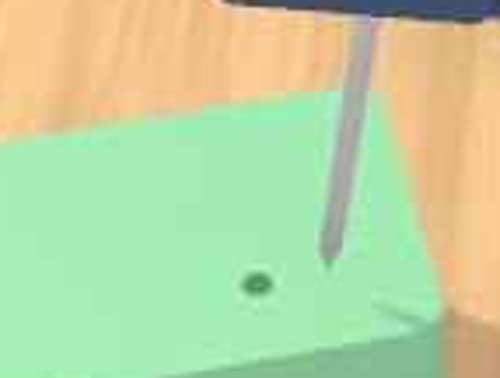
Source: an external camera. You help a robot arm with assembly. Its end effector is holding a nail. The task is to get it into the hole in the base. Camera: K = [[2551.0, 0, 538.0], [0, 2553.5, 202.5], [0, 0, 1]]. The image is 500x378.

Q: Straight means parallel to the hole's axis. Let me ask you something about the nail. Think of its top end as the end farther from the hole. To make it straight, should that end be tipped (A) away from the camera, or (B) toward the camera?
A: A
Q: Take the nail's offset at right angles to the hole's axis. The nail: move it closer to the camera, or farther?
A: Farther
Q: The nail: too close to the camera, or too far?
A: Too close
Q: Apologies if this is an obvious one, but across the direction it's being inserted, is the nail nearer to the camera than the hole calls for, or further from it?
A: nearer
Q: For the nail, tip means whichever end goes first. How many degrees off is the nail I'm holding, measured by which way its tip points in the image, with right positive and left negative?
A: -7.8°
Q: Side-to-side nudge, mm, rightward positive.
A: -6.7 mm
